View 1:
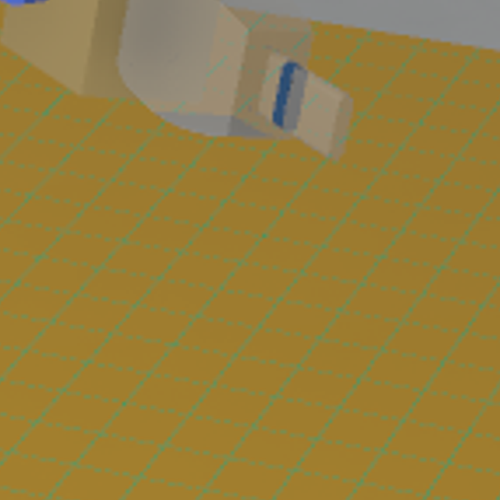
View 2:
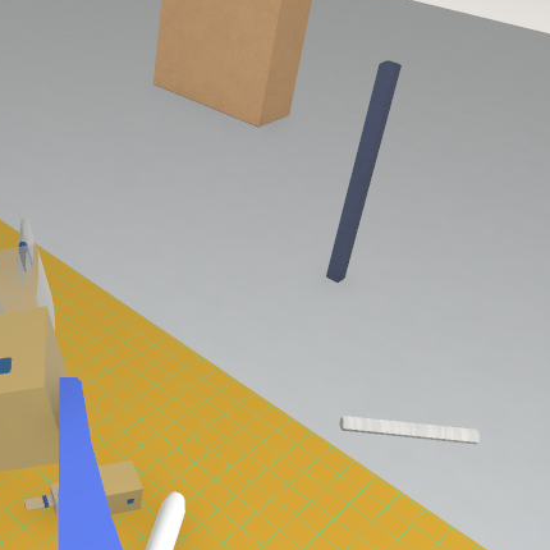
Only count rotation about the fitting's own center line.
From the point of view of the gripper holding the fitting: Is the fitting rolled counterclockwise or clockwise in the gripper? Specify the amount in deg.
11.8° counterclockwise

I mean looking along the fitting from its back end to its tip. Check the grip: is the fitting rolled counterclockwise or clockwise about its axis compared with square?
counterclockwise

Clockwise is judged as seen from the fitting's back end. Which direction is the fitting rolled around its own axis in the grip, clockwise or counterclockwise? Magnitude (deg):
11.8° counterclockwise

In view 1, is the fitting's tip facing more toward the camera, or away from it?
toward
